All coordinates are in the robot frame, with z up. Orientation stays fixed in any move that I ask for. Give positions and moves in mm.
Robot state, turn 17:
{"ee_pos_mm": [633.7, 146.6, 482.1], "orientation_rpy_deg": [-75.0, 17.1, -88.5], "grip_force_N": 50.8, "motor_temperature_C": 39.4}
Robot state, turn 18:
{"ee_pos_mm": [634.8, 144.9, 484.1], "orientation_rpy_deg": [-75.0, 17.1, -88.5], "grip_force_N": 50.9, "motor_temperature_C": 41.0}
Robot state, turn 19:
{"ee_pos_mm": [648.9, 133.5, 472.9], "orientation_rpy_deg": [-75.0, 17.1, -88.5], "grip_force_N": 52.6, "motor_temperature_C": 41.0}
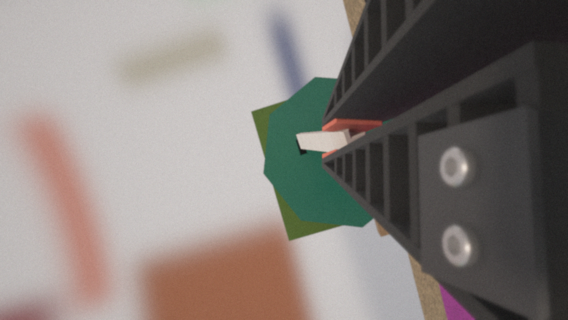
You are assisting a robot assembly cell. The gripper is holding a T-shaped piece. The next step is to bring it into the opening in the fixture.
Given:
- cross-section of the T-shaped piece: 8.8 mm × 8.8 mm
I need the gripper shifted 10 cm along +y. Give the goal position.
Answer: [648.9, 233.5, 472.9]
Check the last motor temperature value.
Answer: 41.0 C
